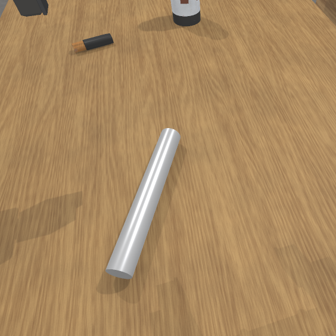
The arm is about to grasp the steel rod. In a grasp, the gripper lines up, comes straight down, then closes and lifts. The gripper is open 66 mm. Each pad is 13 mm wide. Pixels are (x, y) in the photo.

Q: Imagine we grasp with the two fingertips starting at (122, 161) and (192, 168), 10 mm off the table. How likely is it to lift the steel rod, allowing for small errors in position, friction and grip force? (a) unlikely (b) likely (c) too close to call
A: c
